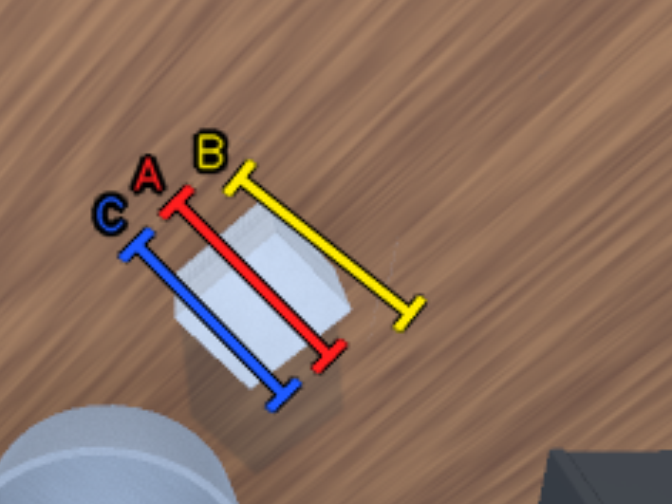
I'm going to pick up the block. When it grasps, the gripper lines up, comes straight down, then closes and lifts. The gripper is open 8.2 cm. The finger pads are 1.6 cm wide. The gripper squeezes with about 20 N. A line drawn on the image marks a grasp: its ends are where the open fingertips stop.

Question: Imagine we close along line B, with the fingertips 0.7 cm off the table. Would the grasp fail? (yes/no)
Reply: yes
